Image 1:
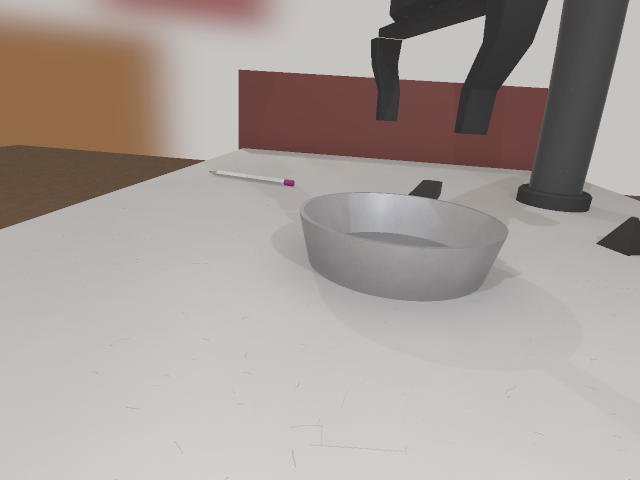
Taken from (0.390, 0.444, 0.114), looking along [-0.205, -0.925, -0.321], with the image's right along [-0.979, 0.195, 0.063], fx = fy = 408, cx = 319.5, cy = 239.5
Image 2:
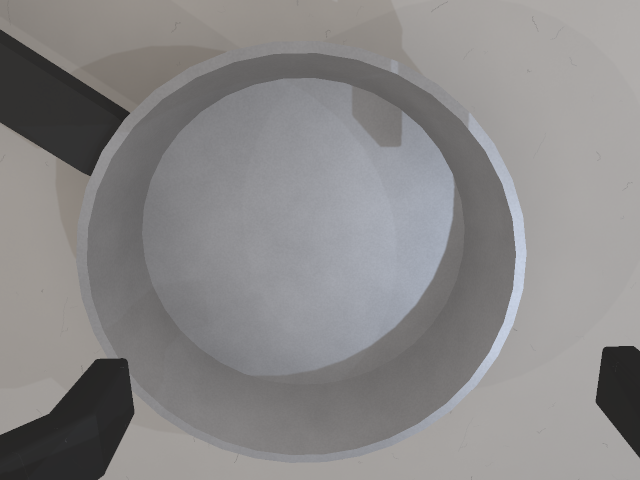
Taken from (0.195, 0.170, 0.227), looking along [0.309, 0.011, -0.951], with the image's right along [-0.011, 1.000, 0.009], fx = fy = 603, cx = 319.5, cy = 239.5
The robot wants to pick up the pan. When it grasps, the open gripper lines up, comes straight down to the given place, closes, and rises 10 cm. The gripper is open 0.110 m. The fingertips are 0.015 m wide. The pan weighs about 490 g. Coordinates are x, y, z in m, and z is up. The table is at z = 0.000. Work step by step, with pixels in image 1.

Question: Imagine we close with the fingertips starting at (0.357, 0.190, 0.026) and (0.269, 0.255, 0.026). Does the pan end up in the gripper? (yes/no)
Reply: Open fingertips: (285, 239) and (457, 277)
Their height above the table: 0.026 m
Way in: clear.
The fingers overlap it by 0.012 m from their tips.
They meet a corner or a slope.
That's too steep for friction to hold.
Answer: no
